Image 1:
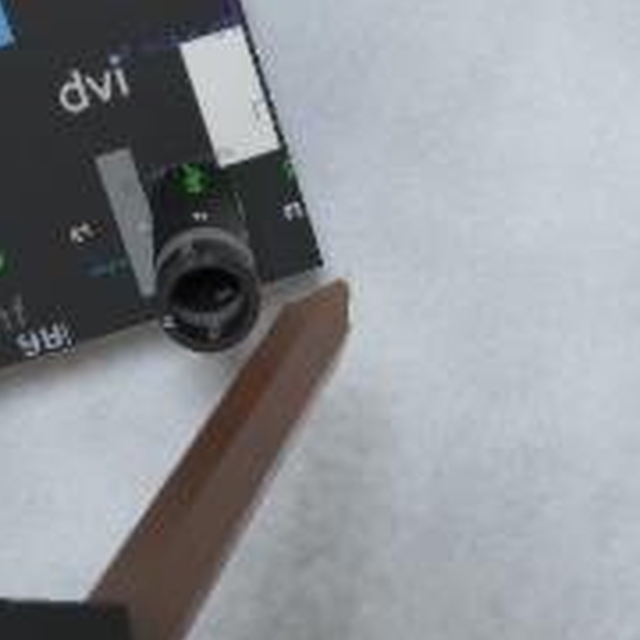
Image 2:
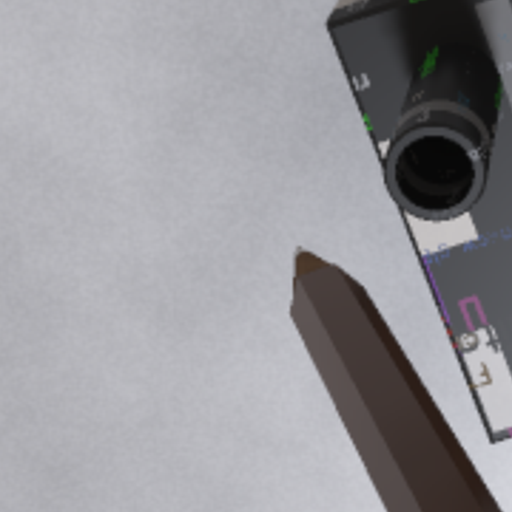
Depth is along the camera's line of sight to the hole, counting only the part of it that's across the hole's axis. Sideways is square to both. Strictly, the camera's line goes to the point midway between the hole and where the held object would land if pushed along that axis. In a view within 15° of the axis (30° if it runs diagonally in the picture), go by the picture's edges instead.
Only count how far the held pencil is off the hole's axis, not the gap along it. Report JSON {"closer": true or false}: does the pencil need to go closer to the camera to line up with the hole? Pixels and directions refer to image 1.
{"closer": false}
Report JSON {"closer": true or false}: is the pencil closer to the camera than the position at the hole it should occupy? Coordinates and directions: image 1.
{"closer": true}
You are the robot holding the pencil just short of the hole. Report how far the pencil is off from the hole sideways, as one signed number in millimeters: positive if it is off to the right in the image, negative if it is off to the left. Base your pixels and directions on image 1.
+15 mm
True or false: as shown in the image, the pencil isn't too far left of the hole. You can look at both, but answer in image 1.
True
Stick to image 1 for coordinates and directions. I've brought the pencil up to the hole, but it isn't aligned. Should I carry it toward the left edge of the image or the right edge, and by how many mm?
The left edge, 15 mm
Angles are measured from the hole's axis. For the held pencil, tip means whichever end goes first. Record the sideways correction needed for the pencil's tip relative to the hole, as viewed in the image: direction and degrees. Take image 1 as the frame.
Left, 16°
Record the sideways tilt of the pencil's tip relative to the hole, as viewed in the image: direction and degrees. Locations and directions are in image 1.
Right, 16°
